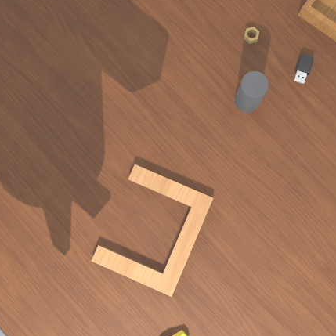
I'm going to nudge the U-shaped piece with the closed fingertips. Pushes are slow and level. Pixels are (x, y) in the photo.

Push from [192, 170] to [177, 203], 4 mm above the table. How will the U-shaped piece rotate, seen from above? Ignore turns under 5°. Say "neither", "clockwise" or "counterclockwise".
neither

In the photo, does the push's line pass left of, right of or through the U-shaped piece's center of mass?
Through it

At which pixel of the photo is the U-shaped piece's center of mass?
[162, 233]

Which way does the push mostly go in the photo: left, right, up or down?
down
